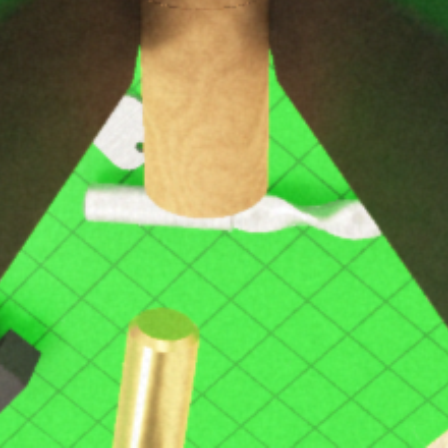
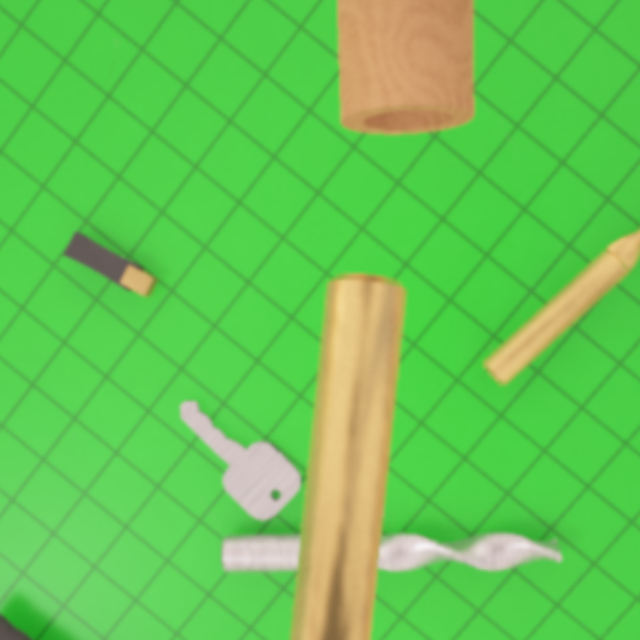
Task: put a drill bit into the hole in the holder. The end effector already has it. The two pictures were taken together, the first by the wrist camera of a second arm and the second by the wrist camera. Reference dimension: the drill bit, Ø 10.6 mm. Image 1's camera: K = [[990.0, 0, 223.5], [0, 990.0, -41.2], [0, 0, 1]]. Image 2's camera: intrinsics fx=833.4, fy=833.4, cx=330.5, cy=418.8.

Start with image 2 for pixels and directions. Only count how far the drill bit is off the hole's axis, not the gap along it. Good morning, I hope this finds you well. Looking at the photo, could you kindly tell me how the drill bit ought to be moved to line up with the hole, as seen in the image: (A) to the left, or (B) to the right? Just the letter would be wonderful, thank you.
B
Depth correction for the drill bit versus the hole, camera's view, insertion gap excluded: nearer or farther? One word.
farther
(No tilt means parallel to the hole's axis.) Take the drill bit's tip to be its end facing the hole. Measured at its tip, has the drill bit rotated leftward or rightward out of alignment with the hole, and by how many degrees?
Rightward, 7.3°
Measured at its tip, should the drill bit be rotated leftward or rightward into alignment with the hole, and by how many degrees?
Leftward, 7.3°
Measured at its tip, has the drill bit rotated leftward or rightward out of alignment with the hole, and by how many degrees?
Rightward, 7.3°
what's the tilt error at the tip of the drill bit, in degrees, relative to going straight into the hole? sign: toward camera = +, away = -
-8.0°
